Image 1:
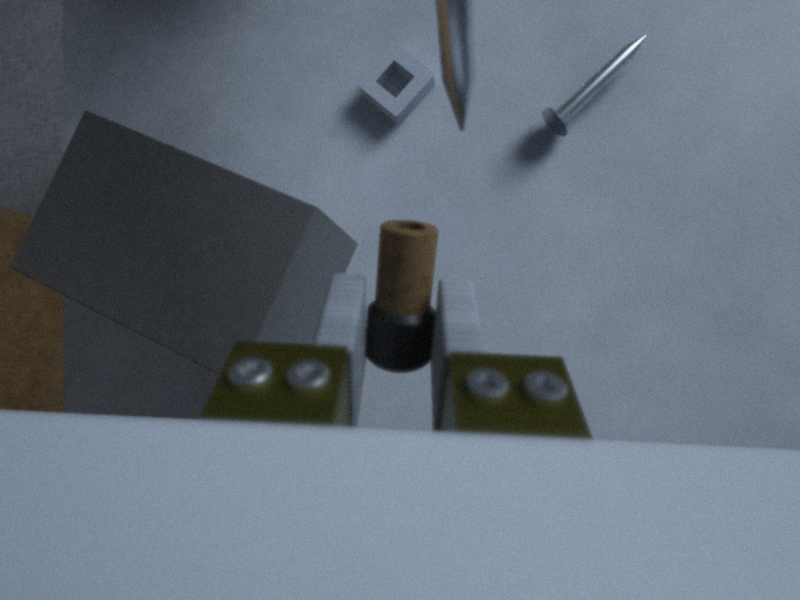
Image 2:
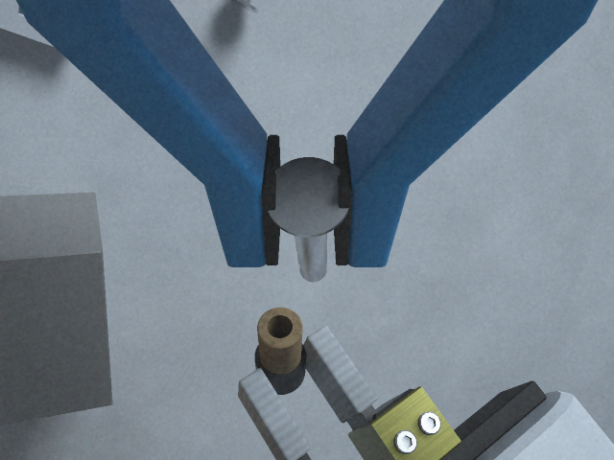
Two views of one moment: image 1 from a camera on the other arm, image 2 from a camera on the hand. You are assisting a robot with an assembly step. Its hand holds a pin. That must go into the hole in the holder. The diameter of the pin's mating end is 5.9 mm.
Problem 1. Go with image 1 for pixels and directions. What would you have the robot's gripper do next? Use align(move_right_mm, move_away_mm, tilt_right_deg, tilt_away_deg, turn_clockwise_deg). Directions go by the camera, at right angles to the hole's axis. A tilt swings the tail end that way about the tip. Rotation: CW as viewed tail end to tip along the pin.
align(-8.0, 2.3, 11, 12, 0)

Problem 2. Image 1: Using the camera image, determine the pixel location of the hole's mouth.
x=409, y=226

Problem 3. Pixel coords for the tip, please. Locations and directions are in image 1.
x=462, y=130

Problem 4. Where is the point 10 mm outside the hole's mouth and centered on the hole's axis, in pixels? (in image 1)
x=414, y=174

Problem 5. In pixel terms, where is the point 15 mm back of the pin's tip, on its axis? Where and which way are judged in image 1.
x=456, y=37

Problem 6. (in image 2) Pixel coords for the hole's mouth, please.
x=279, y=326

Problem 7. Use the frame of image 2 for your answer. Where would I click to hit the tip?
x=314, y=280

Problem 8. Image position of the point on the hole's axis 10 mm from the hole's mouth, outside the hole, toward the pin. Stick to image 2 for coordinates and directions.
x=279, y=307

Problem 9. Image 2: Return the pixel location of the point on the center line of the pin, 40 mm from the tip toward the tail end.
x=309, y=212

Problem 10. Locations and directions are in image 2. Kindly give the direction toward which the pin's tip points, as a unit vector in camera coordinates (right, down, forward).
[0.03, 0.37, 0.93]

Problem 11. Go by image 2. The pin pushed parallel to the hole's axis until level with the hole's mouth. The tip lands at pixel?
x=311, y=319

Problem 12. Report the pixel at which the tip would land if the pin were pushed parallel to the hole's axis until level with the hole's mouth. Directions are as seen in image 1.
x=449, y=232
